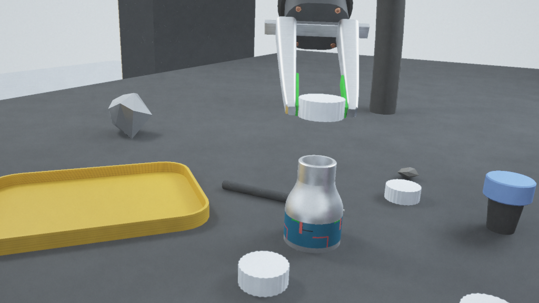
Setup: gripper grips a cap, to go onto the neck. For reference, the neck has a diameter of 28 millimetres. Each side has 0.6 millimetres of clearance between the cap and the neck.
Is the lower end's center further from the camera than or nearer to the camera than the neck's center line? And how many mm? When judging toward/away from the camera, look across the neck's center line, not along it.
Can't tell exactly from this view: probably between 6.0 mm nearer and 4.0 mm further. I'd look again from closer, or from another side.
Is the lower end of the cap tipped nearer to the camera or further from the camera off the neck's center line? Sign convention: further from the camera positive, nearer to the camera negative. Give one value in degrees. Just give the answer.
0
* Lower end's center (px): (320, 116)
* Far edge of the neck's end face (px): (317, 155)
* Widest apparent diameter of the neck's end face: 37 px
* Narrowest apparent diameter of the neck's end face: 11 px
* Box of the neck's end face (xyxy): [299, 155, 335, 166]
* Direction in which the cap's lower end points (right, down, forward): [-0.04, 0.95, 0.30]
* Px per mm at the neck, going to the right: 1.4
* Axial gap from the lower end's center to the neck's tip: 33.3 mm
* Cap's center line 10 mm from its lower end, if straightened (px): (321, 102)
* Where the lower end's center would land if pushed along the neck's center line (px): (317, 160)
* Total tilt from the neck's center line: 0 degrees
